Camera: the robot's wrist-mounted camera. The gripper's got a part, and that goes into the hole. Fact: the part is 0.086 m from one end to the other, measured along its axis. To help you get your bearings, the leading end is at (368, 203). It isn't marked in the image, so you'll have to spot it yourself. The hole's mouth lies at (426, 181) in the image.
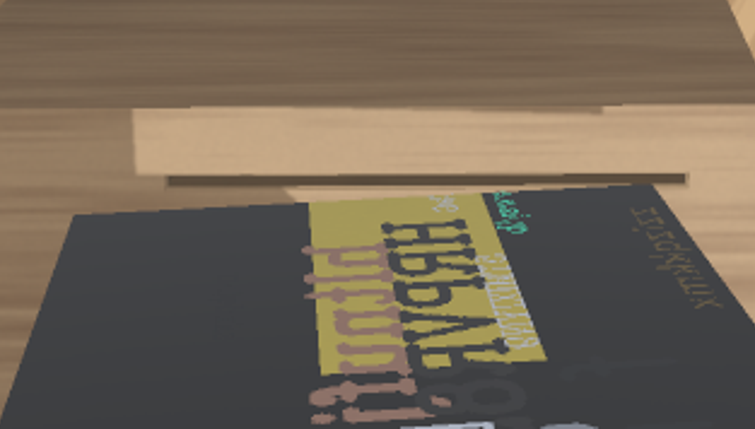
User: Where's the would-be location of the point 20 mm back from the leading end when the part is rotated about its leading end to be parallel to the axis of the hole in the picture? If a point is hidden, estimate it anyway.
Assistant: (352, 308)
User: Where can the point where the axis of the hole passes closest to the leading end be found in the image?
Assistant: (419, 259)
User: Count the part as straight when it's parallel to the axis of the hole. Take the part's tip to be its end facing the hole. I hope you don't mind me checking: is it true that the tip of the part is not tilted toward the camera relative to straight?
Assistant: Yes
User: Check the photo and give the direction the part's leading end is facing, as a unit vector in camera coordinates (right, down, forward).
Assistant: [-0.12, -0.11, 0.99]
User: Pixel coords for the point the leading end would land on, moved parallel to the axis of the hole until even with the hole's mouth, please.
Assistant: (380, 130)
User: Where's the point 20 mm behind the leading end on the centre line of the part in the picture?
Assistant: (383, 281)
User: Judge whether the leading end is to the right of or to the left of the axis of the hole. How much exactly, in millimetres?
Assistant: 5 mm left
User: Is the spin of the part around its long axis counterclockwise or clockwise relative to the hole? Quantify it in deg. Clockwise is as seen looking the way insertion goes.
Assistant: 0°
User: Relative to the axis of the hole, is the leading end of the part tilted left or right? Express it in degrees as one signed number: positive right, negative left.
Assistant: -6
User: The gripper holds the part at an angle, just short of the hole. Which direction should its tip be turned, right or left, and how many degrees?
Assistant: Right, 6 degrees
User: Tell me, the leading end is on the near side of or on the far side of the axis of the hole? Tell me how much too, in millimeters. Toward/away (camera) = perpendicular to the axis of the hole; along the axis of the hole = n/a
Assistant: 5 mm to the near side
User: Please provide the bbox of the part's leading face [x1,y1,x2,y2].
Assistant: [89, 183, 637, 222]
